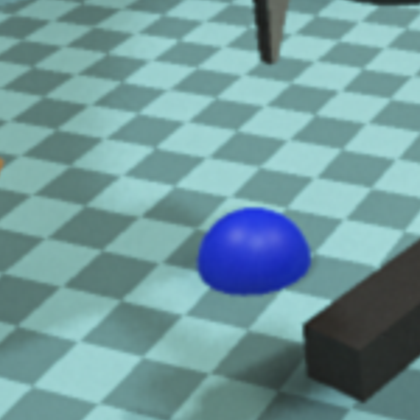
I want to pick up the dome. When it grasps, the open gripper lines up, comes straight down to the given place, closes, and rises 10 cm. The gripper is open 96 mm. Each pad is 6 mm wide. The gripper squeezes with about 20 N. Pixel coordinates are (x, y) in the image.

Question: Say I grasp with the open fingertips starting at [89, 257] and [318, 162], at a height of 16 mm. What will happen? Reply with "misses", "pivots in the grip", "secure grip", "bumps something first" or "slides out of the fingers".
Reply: misses
